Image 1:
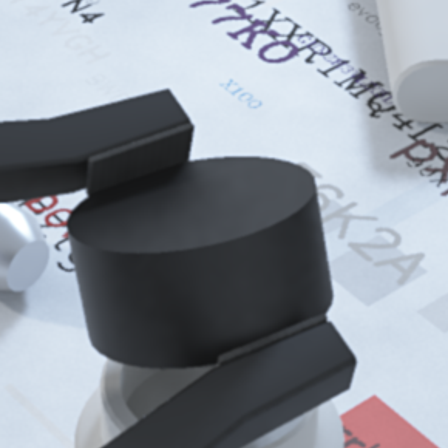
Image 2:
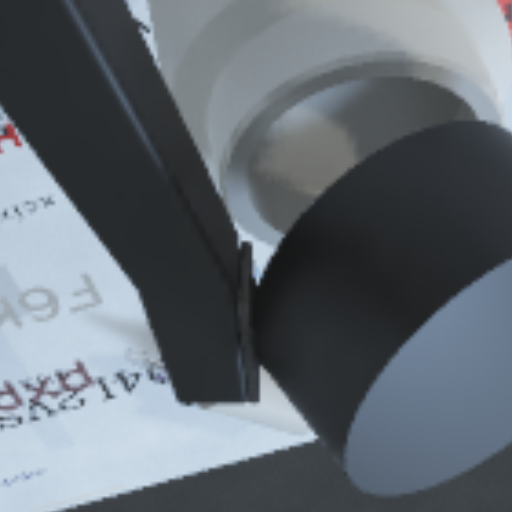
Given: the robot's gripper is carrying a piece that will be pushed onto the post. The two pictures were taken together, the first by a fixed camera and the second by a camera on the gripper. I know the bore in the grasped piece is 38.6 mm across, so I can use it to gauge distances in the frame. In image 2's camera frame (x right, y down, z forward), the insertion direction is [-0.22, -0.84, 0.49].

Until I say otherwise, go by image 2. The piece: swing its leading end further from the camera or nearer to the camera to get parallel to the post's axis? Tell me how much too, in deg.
5° further

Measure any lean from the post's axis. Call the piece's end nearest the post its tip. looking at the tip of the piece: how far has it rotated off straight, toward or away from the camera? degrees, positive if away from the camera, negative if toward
-5°

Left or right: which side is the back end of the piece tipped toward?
Right

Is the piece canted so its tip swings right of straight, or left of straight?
Left
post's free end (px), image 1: (210, 379)
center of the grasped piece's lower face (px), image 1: (211, 314)
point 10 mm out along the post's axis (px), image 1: (211, 336)
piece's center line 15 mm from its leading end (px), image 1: (197, 232)
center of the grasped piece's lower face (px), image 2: (393, 255)
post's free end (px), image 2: (366, 165)
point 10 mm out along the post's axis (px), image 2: (383, 223)
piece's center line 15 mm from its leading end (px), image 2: (467, 338)
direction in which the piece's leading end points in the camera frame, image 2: [-0.56, -0.72, 0.41]
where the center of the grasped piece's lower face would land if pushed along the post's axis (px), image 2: (366, 165)
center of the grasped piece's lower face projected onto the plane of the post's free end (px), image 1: (210, 379)

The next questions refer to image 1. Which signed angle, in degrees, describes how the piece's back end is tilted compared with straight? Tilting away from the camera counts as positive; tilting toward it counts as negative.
+19°

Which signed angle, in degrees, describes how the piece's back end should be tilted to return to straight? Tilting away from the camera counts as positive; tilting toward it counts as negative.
-19°
